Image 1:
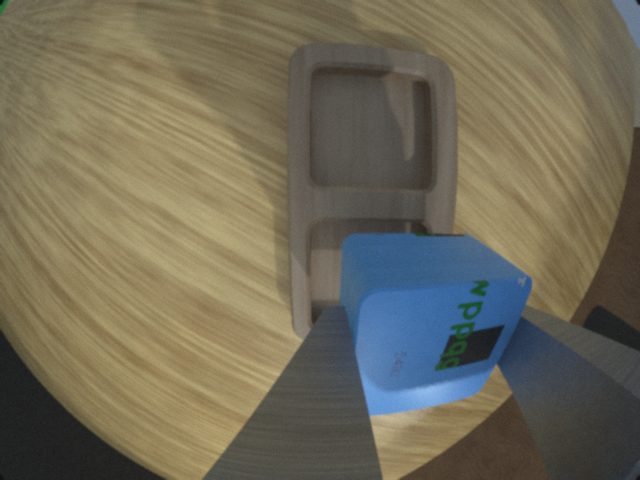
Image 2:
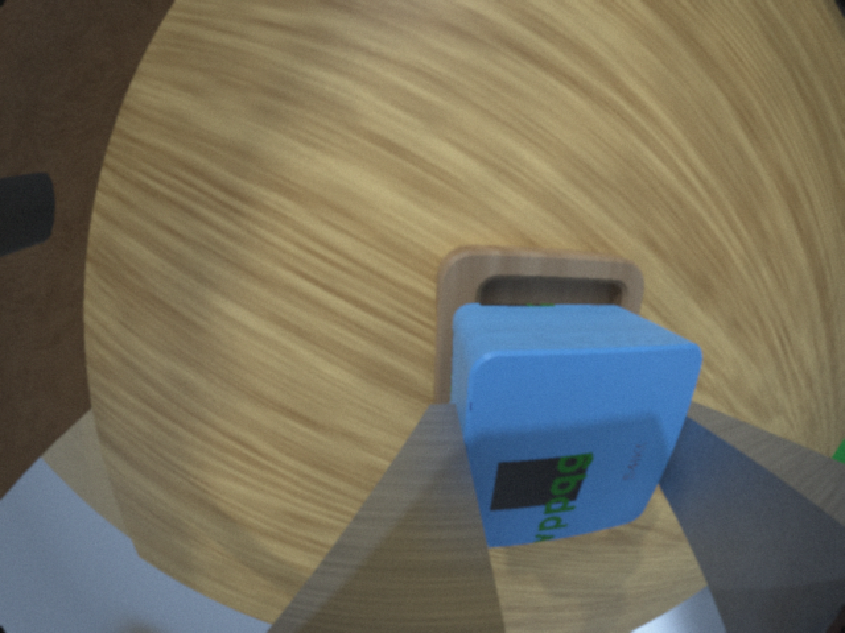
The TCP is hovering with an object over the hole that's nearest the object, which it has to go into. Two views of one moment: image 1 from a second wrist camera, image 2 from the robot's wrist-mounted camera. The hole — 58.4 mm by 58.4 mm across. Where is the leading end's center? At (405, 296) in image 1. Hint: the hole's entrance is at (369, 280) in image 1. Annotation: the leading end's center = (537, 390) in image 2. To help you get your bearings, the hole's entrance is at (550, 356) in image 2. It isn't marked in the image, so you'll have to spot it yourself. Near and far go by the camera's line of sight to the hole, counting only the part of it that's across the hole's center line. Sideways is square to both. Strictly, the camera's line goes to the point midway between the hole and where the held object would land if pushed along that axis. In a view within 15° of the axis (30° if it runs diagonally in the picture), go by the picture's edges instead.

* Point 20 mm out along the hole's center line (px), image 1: (378, 299)
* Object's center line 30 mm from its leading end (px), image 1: (431, 344)
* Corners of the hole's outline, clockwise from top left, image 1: (309, 221), (430, 223), (414, 326), (310, 330)
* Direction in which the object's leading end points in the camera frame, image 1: [-0.01, -0.35, 0.94]
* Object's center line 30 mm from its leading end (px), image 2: (572, 444)
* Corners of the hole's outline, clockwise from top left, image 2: (482, 280), (627, 285), (596, 411), (470, 420)
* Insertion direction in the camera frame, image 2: [0.00, -0.36, 0.93]
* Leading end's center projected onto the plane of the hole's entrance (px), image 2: (521, 360)
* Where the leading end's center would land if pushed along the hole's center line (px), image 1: (392, 277)

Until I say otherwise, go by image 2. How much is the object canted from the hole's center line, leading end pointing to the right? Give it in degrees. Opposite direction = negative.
-3

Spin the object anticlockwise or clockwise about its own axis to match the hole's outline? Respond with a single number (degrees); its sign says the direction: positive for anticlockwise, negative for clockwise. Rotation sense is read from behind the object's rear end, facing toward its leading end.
0

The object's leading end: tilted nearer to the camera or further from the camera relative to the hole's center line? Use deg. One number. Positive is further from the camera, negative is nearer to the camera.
5

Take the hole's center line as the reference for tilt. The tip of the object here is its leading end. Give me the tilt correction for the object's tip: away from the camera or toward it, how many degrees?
Toward the camera, 5°

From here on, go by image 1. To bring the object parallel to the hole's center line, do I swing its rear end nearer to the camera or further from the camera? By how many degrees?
Nearer, 5 degrees

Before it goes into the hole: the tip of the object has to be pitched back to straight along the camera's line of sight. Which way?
Away from the lens
